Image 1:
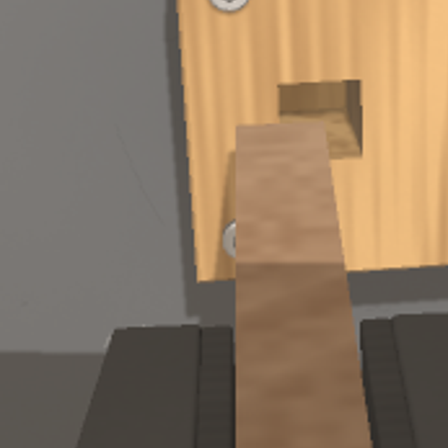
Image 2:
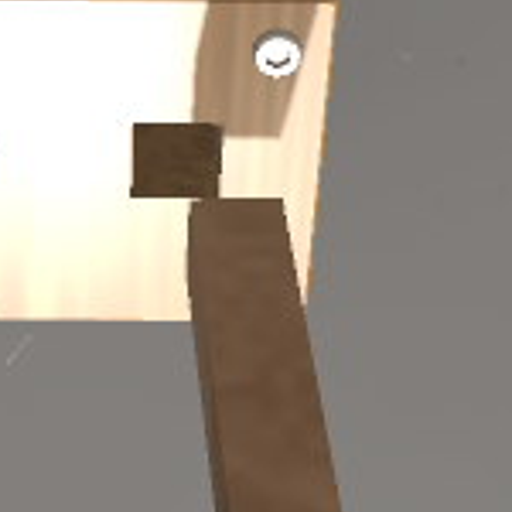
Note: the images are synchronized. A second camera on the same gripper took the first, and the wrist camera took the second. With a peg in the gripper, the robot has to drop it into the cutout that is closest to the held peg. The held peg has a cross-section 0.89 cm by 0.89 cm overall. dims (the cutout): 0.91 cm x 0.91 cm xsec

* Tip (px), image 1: (281, 163)
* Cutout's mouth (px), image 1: (320, 121)
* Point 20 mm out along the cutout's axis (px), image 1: (339, 188)
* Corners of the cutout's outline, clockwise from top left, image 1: (277, 84), (361, 79), (362, 157), (281, 162)
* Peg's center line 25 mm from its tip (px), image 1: (289, 265)
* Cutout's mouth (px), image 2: (176, 161)
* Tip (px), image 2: (233, 234)
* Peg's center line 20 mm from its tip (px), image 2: (254, 370)
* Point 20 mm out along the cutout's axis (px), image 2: (182, 284)
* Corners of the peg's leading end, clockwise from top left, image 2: (189, 197), (282, 196), (276, 270), (185, 272)
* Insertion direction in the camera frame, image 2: [0.00, -0.65, 0.76]
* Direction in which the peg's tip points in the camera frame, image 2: [-0.05, -0.65, 0.76]
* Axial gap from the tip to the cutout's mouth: 12.2 mm
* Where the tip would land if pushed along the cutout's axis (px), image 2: (227, 161)
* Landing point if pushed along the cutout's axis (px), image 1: (274, 124)

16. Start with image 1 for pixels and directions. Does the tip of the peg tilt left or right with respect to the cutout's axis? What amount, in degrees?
3° right

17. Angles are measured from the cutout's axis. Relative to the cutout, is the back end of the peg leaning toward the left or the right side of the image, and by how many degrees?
Toward the left side, 3 degrees

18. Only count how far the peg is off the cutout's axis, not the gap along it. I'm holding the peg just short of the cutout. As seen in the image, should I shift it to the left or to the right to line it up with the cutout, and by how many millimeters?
To the right, 5.0 mm

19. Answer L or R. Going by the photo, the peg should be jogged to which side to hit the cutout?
R
